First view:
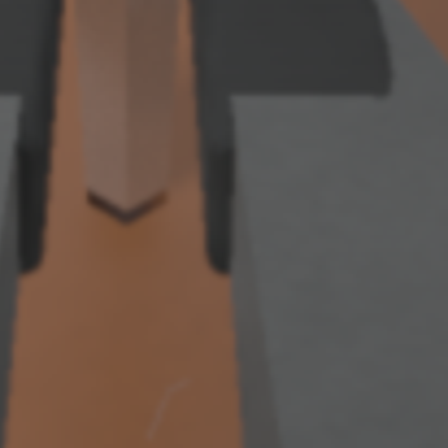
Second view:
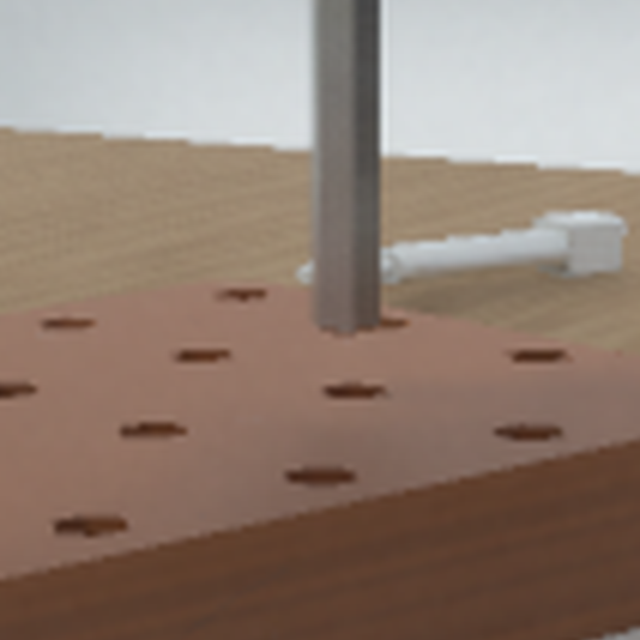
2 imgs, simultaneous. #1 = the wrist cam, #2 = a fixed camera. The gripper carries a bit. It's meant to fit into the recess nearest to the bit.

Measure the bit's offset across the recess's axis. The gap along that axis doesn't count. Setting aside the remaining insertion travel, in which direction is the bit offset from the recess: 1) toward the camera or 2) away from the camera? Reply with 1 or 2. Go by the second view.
1
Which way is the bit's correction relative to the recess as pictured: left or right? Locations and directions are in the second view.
Right
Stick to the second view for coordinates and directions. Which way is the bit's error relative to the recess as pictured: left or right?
Left
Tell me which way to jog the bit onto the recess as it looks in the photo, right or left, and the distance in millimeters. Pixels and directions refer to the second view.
Right, 1.1 millimeters
